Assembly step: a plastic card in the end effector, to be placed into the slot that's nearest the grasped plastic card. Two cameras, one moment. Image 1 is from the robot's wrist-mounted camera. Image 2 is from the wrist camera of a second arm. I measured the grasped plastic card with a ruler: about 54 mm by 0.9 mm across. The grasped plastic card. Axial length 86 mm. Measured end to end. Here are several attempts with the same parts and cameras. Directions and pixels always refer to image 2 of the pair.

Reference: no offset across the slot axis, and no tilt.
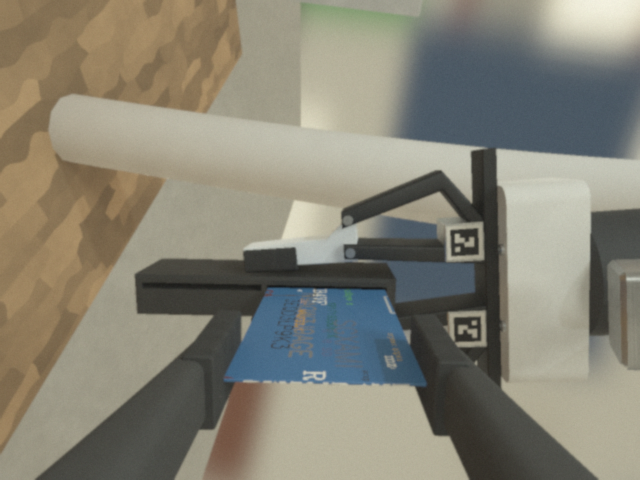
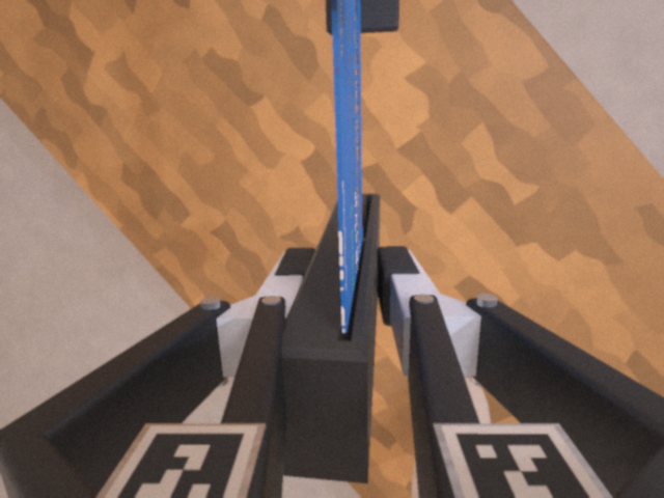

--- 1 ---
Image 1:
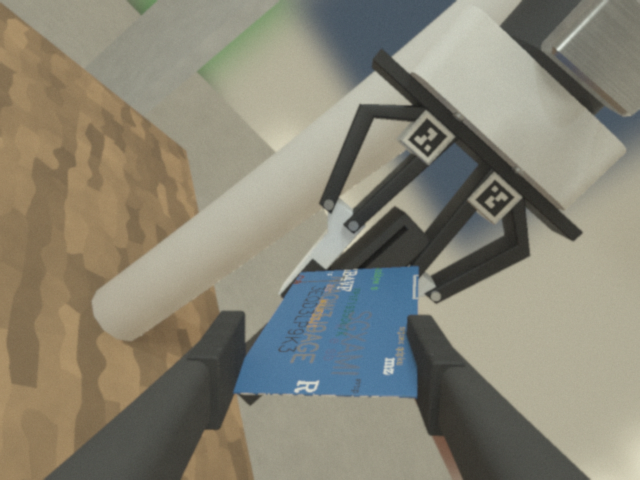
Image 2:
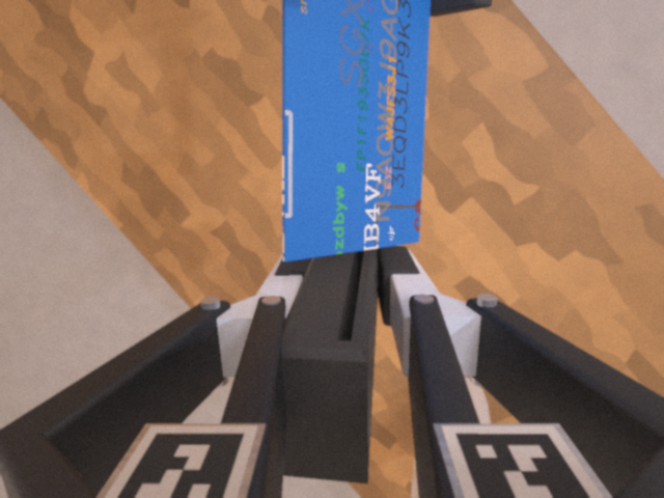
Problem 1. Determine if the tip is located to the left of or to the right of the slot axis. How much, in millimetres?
right, 2 mm
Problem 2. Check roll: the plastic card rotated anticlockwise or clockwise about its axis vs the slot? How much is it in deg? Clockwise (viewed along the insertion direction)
clockwise, 36.2°
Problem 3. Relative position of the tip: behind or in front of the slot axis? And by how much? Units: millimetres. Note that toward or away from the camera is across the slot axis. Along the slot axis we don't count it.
behind, 1 mm
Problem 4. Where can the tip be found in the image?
(363, 250)
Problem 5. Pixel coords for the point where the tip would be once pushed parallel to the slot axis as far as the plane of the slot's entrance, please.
(363, 276)
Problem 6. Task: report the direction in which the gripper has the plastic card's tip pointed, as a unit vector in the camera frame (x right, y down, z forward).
[-0.02, 0.99, 0.14]

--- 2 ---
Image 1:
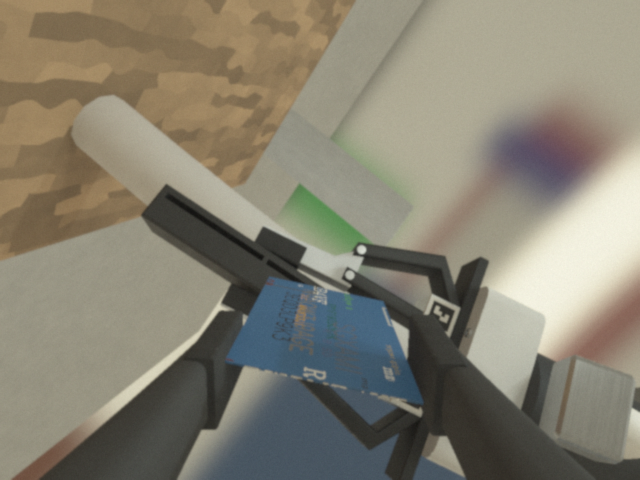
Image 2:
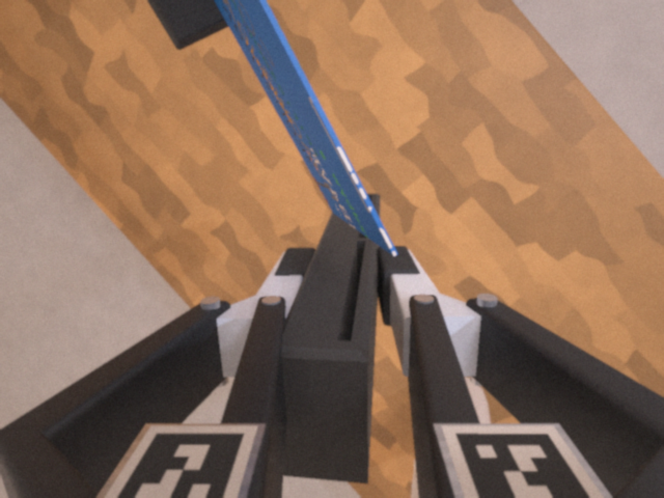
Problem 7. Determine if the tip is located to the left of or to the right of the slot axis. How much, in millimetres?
right, 1 mm
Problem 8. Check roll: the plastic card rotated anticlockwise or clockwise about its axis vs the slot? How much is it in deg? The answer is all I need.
anticlockwise, 21.8°
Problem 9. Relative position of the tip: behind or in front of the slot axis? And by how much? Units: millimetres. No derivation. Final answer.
in front, 2 mm
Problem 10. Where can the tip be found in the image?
(357, 228)
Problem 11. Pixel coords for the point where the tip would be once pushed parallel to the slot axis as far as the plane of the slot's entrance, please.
(358, 282)
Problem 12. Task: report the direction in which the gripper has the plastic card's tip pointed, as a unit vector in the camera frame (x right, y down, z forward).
[0.48, 0.82, 0.31]

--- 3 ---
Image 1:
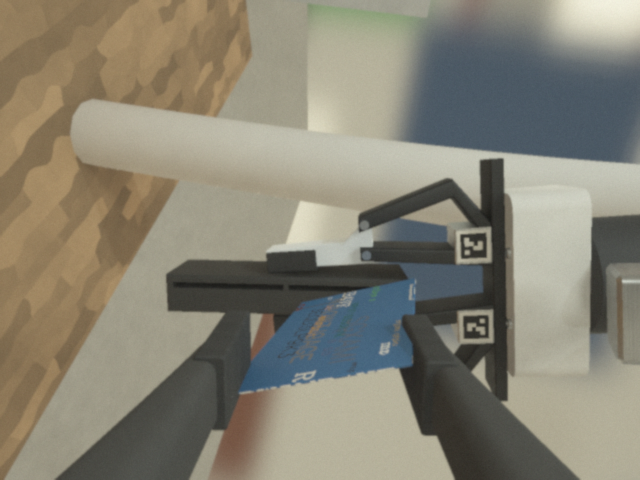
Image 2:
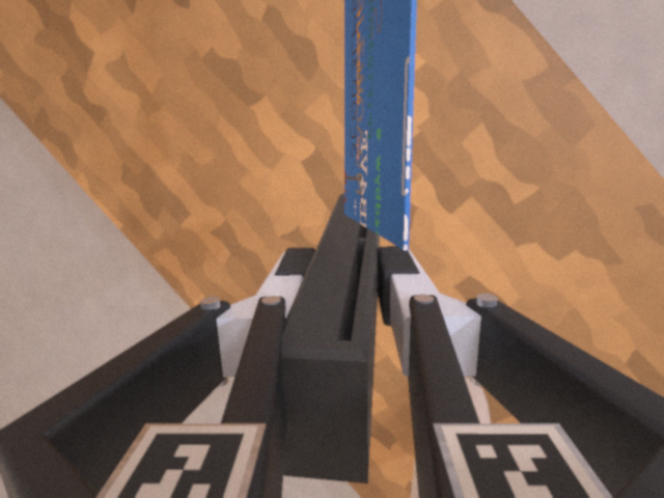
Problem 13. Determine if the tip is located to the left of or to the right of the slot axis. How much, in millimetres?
right, 3 mm
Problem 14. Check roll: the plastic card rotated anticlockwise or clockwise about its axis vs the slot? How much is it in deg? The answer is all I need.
anticlockwise, 17.1°
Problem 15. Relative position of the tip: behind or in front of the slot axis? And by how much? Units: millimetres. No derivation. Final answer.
in front, 6 mm
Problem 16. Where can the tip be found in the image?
(367, 227)
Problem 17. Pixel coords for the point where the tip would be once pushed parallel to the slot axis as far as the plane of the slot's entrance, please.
(368, 288)
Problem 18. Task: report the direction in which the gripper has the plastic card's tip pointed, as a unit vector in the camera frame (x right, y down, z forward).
[0.01, 0.98, 0.20]

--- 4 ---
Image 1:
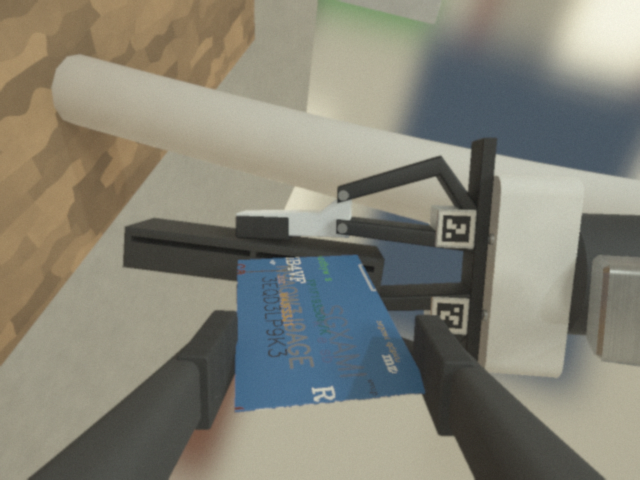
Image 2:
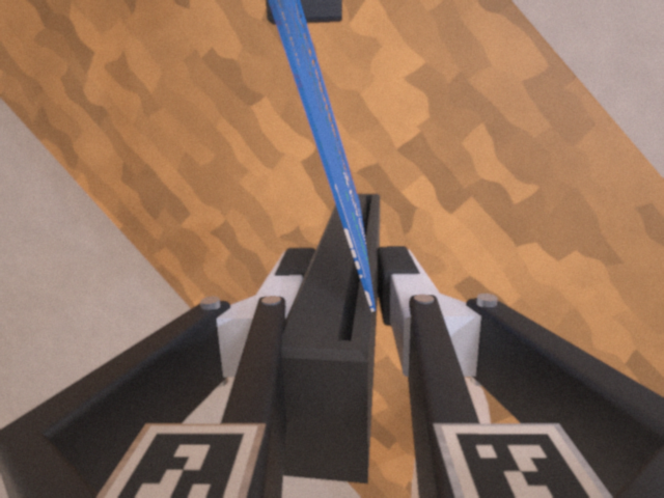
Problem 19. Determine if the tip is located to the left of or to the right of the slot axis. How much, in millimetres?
right, 3 mm
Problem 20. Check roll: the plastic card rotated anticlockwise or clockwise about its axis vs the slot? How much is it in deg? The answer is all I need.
anticlockwise, 6.3°
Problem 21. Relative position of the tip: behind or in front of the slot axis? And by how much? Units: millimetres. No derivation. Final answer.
behind, 7 mm
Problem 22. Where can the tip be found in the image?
(364, 246)
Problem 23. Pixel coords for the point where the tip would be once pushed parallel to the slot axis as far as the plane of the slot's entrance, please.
(364, 267)
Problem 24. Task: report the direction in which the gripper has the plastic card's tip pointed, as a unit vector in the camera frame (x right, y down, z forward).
[0.29, 0.80, 0.53]

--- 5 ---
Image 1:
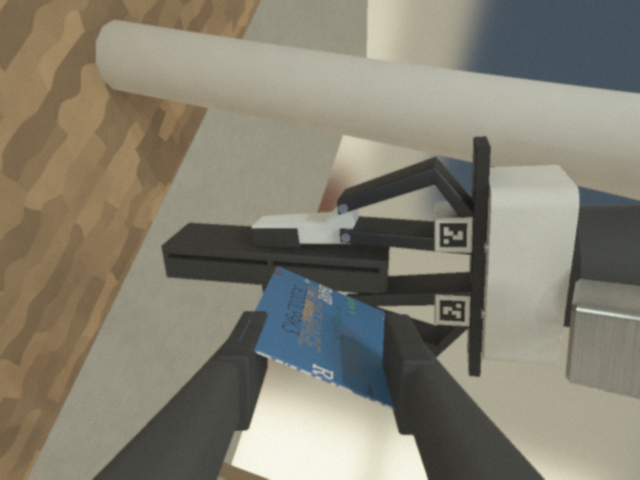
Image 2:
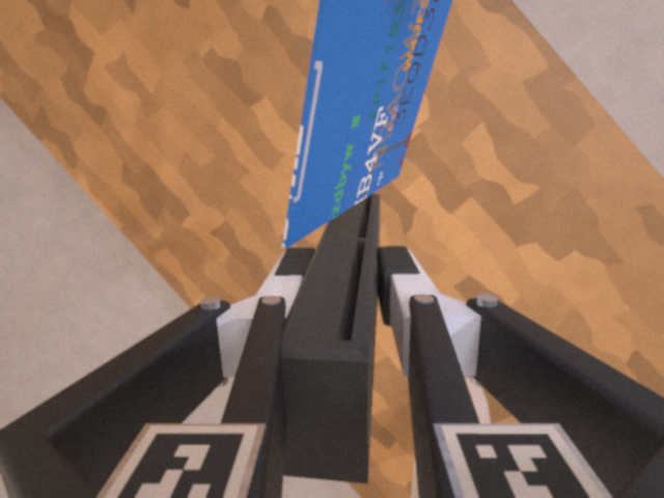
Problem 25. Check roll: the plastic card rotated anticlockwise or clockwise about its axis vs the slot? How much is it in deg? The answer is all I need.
clockwise, 22.8°
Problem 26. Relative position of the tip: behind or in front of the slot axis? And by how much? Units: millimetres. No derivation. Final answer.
in front, 6 mm
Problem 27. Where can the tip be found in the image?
(353, 204)
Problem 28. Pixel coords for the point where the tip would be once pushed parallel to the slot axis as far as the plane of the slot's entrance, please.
(354, 290)
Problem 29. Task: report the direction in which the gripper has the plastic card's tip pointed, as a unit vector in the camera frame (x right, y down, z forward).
[-0.19, 0.83, 0.53]
